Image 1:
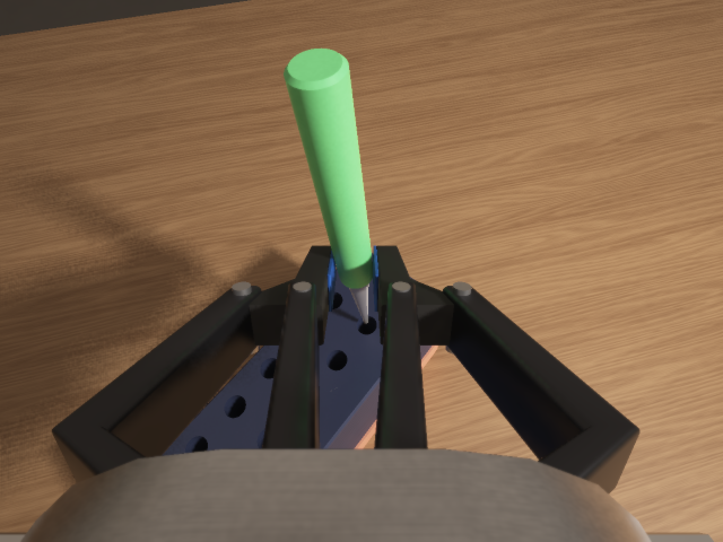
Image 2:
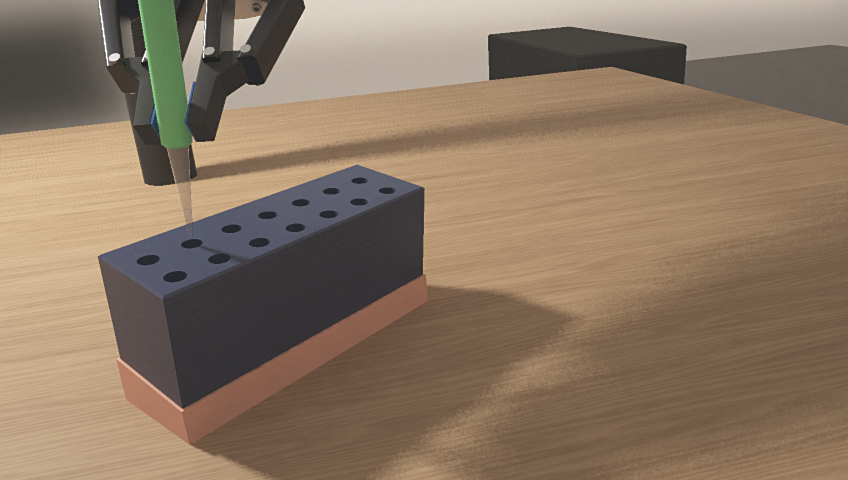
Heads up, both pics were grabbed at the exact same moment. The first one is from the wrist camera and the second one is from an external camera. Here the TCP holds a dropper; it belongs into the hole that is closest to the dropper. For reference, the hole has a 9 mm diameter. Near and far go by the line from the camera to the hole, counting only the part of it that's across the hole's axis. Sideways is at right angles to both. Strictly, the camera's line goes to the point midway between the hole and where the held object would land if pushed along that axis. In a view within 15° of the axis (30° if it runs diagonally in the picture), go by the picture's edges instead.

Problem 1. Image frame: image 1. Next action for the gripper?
It's lined up and straight, so slide it straight in.
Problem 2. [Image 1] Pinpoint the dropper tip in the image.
(365, 321)
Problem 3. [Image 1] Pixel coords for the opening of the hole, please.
(366, 325)
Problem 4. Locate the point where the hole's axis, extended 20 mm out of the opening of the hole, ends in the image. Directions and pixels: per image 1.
(362, 305)
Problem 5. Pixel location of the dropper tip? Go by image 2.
(191, 236)
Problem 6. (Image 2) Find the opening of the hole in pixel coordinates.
(191, 243)
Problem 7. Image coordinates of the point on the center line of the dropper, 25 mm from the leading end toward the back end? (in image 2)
(182, 181)
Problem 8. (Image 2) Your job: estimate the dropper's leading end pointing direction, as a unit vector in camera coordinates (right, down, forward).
[-0.02, 0.90, 0.44]
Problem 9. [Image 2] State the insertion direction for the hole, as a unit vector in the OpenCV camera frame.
[-0.02, 0.89, 0.45]
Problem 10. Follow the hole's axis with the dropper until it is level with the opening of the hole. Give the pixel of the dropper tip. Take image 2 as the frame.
(192, 243)
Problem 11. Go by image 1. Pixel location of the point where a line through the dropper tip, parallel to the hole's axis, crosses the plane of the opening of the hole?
(366, 325)
